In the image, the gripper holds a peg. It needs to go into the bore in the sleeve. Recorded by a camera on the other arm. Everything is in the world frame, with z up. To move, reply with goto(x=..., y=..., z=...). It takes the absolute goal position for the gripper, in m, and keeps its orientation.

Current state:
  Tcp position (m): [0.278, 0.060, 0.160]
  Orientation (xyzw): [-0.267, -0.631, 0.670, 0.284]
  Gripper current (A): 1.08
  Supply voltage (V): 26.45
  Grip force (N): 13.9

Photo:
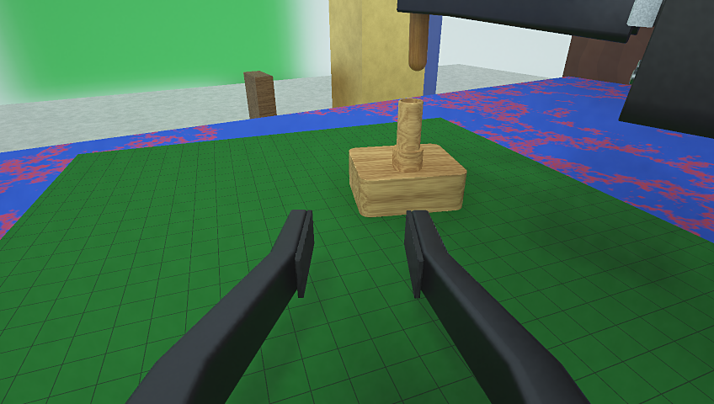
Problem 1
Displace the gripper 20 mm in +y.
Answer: goto(x=0.278, y=0.080, z=0.160)

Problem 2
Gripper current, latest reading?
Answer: 1.08 A
